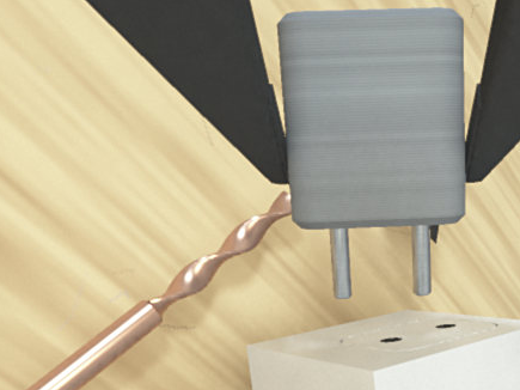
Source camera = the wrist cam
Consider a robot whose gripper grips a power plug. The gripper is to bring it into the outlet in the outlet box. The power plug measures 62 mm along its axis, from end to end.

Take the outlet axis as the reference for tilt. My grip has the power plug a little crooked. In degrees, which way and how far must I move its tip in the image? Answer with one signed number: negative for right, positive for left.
-3°
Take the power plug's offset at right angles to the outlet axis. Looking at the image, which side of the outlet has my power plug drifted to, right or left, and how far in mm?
Left, 8 mm
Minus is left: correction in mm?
8 mm
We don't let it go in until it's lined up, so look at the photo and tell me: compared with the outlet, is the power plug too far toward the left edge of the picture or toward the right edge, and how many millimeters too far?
Toward the left edge, 8 mm
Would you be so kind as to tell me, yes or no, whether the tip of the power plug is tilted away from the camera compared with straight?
Yes
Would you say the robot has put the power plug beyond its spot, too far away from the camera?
No
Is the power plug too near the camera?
Yes
